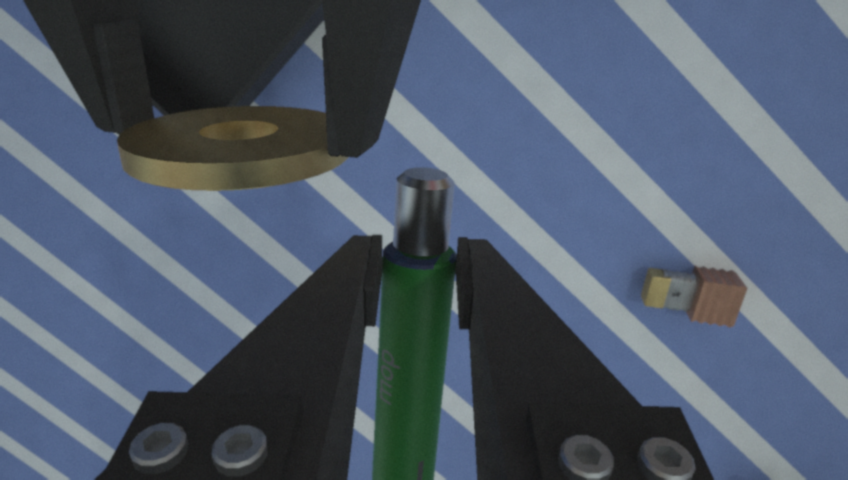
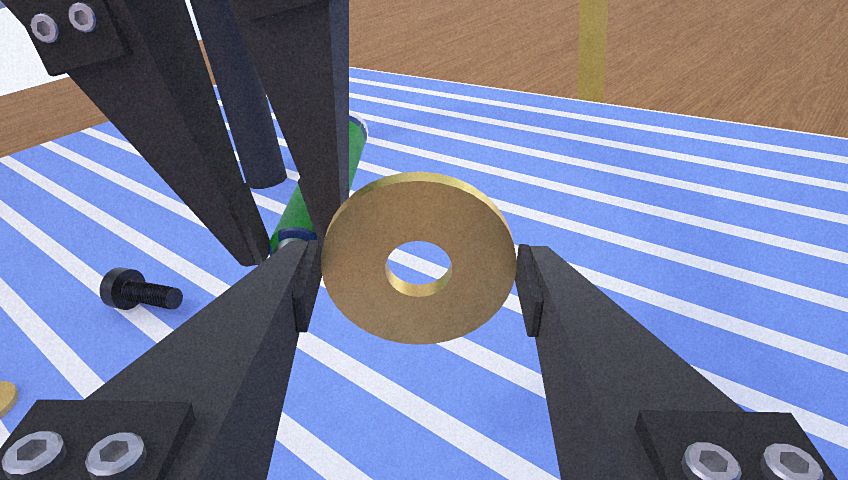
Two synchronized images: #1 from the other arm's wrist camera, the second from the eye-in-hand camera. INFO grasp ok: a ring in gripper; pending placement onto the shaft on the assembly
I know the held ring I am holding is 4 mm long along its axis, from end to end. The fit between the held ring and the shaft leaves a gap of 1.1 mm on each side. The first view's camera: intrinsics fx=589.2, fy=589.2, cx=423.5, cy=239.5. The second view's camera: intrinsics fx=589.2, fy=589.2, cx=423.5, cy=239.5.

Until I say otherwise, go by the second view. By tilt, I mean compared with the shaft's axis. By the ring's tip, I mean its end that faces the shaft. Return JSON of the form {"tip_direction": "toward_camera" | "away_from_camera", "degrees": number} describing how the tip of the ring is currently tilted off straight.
{"tip_direction": "away_from_camera", "degrees": 3}
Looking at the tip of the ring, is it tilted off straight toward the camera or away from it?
Away
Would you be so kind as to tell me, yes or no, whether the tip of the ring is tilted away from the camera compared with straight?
Yes
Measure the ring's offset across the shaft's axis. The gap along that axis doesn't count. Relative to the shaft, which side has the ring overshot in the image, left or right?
Right
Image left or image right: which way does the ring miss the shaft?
Image right
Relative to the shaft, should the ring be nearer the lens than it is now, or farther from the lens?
Farther
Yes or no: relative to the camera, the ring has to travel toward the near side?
No
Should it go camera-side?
No.
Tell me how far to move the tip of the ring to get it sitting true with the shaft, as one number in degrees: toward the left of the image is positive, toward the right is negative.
-2°
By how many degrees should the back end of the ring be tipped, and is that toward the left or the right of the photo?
2°, toward the left.
